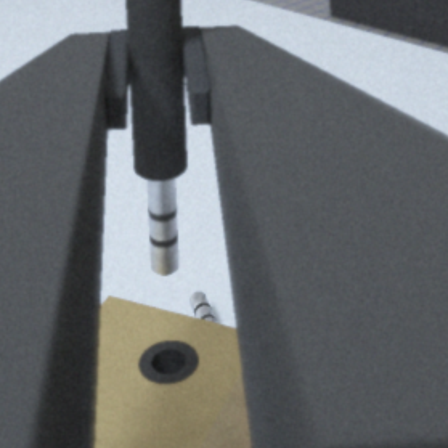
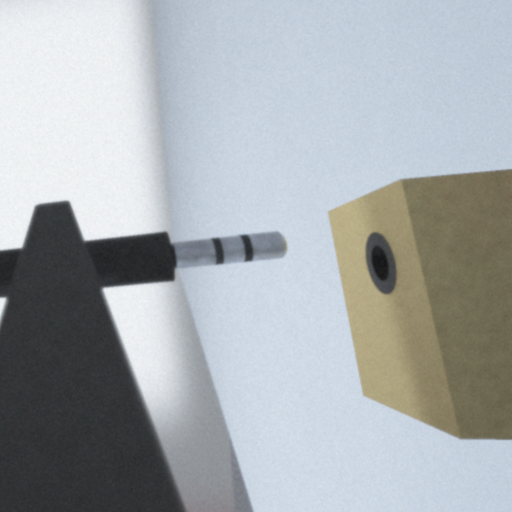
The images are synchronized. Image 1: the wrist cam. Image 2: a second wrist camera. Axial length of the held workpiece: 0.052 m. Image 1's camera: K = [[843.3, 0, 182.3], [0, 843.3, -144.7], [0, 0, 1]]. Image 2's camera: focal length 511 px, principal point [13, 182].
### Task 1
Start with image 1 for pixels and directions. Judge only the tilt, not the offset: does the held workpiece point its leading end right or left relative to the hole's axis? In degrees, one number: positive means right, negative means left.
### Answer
-1.9

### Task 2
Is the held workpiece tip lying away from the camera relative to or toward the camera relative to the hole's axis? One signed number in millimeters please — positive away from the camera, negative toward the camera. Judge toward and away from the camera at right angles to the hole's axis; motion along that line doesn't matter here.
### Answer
3

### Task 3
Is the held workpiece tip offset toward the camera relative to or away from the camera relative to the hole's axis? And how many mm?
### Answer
away, 3 mm

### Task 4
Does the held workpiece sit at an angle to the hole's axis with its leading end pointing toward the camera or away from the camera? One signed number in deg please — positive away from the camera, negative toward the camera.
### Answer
4.0

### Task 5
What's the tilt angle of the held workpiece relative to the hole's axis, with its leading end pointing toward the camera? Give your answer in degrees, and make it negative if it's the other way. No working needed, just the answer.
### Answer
-4.0
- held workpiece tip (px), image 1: [165, 269]
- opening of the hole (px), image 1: [168, 361]
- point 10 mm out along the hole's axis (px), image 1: [162, 285]
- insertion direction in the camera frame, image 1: [0.07, 0.99, 0.13]
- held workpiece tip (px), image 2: [283, 244]
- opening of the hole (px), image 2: [380, 263]
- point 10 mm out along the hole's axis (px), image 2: [288, 268]
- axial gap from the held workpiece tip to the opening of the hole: 10 mm
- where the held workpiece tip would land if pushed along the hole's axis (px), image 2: [370, 238]
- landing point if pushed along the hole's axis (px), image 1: [171, 342]

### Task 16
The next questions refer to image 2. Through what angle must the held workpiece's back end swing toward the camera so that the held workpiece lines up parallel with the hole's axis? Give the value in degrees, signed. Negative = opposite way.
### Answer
-3.8

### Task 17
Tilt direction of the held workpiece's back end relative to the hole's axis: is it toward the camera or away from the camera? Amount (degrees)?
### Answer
toward, 3.8°
